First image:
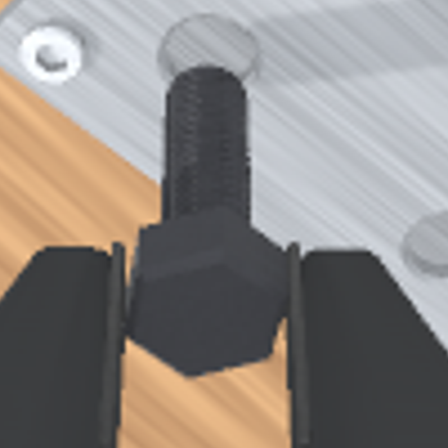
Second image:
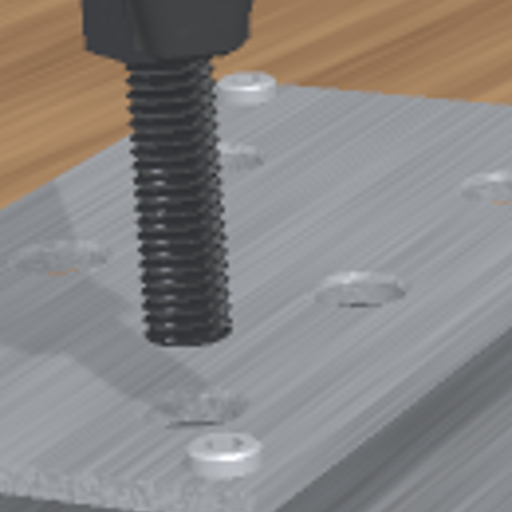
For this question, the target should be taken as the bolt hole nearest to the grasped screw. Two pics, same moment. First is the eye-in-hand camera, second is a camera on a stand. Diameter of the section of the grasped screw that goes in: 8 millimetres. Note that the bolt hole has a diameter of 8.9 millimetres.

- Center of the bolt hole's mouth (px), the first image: [209, 60]
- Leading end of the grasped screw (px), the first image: [206, 98]
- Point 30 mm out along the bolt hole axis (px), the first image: [194, 250]
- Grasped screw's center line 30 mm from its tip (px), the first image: [205, 300]
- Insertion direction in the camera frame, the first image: [0.05, -0.66, 0.75]
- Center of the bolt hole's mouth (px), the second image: [192, 406]
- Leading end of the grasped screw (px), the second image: [188, 335]
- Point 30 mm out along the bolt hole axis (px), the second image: [174, 82]
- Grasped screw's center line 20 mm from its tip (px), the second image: [173, 116]
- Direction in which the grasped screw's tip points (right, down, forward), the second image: [0.05, 0.97, 0.26]
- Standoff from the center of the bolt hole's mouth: 6.7 mm
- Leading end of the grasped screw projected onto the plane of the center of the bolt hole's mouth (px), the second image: [192, 406]
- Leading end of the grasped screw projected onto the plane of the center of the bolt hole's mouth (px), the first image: [210, 60]

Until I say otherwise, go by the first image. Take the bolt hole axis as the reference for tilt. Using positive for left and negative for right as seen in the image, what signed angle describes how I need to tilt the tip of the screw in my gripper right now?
-2°

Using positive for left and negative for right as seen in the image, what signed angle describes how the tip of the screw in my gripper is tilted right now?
2°

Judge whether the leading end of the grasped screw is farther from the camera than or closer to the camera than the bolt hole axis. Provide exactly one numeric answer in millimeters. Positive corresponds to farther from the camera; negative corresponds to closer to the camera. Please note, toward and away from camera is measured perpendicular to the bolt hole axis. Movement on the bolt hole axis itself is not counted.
0.0
